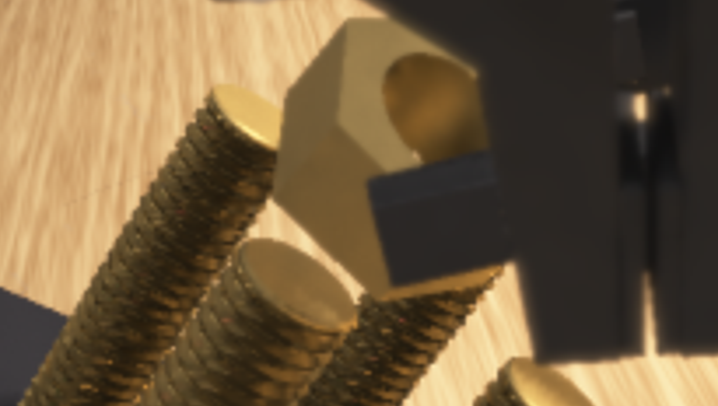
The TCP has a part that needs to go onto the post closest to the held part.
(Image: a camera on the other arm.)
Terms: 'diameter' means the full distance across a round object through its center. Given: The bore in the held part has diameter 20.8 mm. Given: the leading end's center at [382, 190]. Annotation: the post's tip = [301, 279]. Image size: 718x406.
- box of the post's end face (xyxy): [245, 237, 355, 323]
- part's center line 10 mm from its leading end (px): [422, 149]
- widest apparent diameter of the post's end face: 130 px
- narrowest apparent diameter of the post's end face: 52 px
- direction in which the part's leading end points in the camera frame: [-0.60, 0.50, 0.62]
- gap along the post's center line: 17 mm
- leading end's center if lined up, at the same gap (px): [369, 182]
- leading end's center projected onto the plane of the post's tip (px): [313, 287]
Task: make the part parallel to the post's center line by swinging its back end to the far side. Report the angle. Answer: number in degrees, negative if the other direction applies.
+24
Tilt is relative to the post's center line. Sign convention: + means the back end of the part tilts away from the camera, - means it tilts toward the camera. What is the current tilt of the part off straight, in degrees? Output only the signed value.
-24
